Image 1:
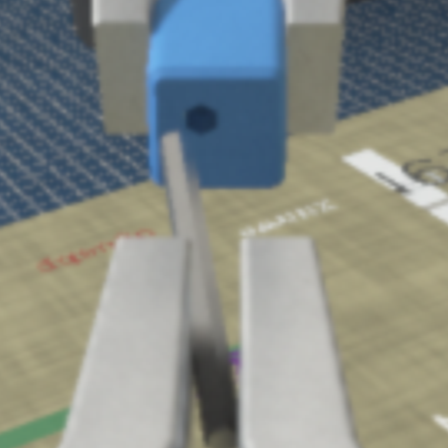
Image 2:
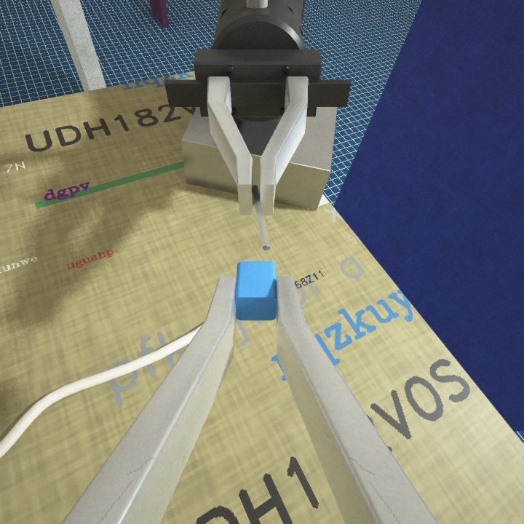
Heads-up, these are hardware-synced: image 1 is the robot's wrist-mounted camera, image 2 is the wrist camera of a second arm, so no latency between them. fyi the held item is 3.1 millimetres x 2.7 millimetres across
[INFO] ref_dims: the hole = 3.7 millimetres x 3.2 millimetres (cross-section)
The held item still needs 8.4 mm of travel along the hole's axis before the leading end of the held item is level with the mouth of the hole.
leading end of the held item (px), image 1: (175, 143)
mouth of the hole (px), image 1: (201, 119)
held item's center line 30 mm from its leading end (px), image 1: (211, 362)
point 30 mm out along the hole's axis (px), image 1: (192, 318)
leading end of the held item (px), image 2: (266, 248)
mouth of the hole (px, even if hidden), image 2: (260, 269)
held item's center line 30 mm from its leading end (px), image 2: (257, 199)
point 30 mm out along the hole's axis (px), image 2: (260, 215)
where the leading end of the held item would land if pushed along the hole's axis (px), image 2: (266, 265)
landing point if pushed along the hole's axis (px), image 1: (178, 96)
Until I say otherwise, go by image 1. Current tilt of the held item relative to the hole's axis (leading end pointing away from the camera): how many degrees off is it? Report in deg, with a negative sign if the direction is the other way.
0
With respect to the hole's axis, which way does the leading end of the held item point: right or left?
left
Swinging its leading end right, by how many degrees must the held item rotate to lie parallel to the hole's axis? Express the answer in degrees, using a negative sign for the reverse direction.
+7
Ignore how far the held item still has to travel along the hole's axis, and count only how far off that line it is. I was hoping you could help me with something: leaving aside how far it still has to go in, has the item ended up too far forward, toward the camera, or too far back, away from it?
forward
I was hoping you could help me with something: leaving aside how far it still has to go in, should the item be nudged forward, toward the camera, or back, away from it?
back
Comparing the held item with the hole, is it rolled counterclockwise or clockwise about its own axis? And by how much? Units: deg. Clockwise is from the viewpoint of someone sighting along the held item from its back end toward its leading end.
Hard to tell from this view: probably between 31° clockwise and 1° clockwise. A closer look or another angle would help.
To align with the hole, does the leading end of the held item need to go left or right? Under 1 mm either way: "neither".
right
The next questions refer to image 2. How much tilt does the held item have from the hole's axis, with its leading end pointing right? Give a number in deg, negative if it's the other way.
+7
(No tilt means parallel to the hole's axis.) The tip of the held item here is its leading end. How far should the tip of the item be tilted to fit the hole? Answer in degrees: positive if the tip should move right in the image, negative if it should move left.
-7°
